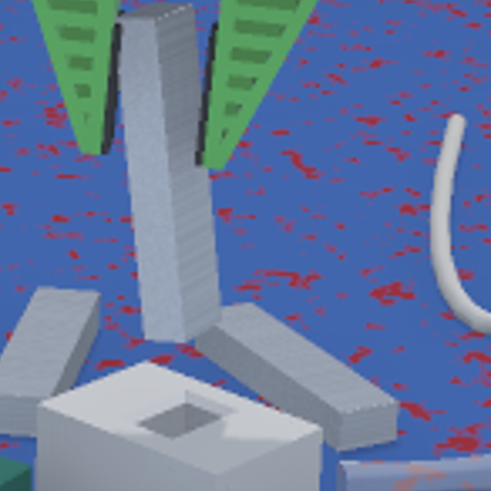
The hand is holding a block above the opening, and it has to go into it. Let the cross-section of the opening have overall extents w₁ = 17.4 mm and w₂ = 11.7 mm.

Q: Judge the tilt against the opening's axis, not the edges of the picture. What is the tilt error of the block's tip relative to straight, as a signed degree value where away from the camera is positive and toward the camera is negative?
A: -5°
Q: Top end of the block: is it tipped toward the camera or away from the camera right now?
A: away
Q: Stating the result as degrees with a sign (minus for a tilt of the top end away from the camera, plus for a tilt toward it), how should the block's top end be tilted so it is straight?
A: +5°
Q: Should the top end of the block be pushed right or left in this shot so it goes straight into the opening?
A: Right.
